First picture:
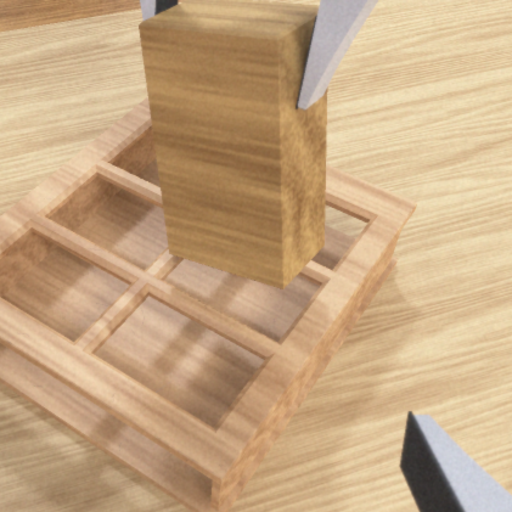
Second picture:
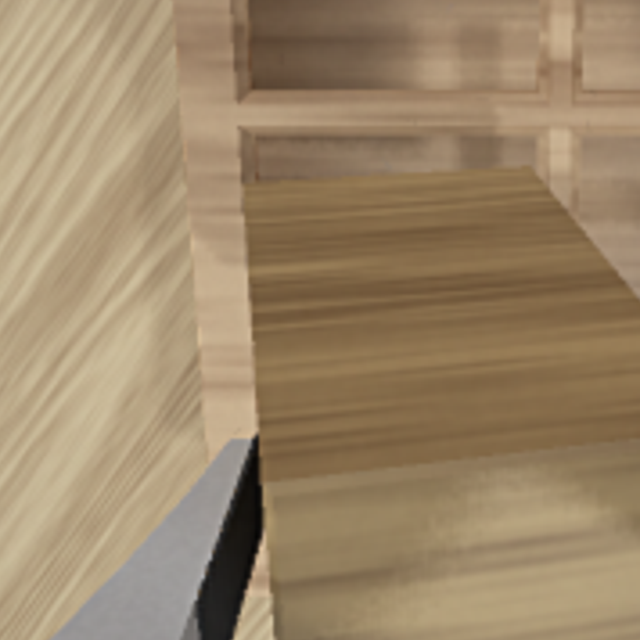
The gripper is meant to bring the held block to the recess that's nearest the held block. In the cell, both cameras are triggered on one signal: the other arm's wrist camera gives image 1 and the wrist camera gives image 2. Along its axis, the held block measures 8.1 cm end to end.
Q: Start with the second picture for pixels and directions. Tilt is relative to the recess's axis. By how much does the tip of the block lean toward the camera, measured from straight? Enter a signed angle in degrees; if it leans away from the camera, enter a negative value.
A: 4°

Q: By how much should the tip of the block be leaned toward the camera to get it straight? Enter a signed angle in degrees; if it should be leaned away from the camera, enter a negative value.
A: -4°

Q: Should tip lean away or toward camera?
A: away

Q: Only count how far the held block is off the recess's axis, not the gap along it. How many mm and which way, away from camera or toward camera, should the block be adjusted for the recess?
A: 1.2 mm toward the camera.

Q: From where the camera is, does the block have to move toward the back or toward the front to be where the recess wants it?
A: front

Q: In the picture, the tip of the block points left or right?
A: left
